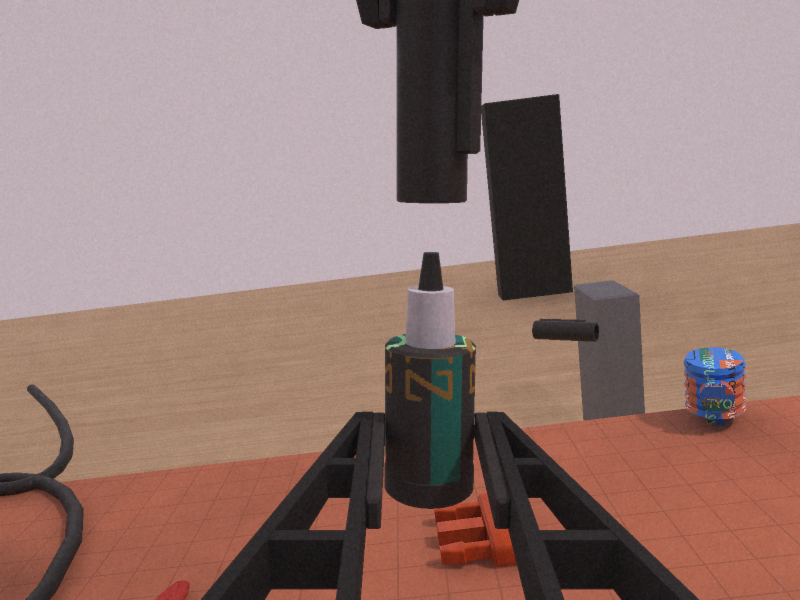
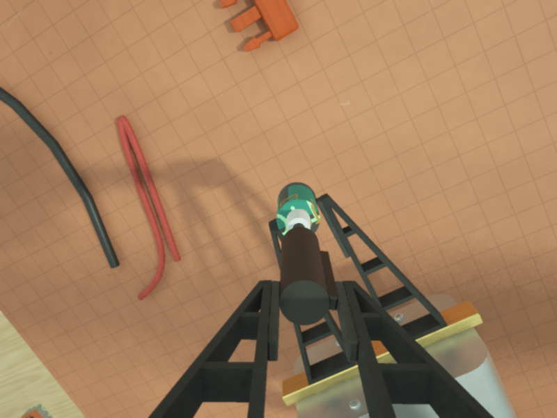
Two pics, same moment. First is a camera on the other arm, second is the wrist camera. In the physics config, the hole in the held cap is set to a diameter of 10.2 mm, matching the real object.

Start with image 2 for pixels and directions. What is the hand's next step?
It's lined up and straight, so push it straight on.
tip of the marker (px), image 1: (431, 252)
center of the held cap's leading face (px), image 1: (431, 201)
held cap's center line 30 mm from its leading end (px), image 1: (433, 25)
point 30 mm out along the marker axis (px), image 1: (432, 81)
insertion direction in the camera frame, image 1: [0.00, 0.98, 0.19]
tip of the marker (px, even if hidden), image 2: (299, 234)
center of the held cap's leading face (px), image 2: (300, 244)
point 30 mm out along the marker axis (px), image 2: (301, 269)
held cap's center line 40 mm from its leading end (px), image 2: (304, 300)
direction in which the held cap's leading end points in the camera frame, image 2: [0.02, -0.28, 0.96]
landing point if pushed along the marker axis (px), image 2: (299, 234)
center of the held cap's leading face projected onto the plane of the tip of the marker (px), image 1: (431, 252)
